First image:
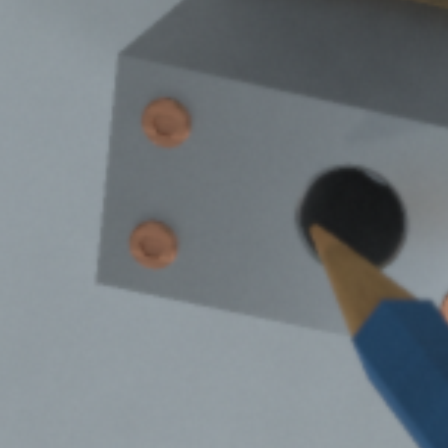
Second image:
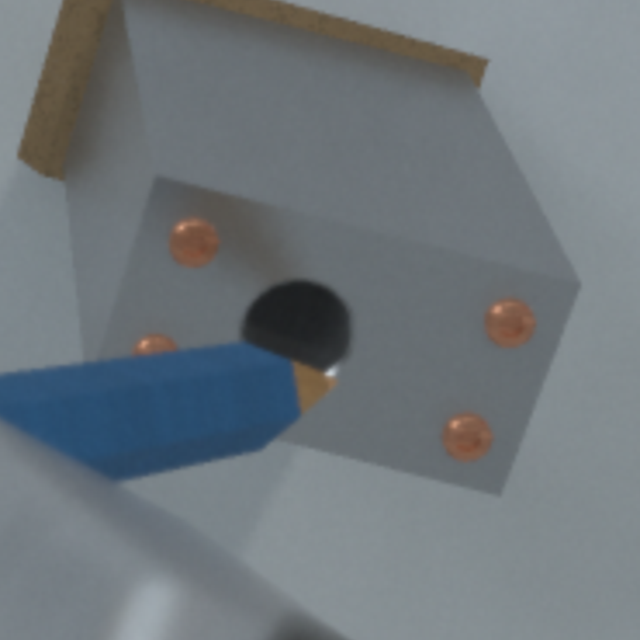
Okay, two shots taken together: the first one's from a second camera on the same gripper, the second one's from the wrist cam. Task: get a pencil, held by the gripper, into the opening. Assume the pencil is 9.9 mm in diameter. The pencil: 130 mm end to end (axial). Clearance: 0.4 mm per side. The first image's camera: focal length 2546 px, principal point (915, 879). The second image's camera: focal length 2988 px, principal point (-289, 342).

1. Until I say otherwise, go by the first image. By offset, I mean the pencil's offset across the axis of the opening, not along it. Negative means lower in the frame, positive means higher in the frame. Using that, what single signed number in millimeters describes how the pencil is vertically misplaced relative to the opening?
+1.2 mm
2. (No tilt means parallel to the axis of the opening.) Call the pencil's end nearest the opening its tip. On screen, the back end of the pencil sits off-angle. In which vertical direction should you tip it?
Up
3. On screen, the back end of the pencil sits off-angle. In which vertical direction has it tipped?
Down
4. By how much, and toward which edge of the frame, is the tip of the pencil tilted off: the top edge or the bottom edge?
16° toward the top edge
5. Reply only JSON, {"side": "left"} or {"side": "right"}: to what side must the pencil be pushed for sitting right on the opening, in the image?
{"side": "right"}
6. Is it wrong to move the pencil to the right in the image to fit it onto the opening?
No
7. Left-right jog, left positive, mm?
-2.4 mm
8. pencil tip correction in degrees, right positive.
26
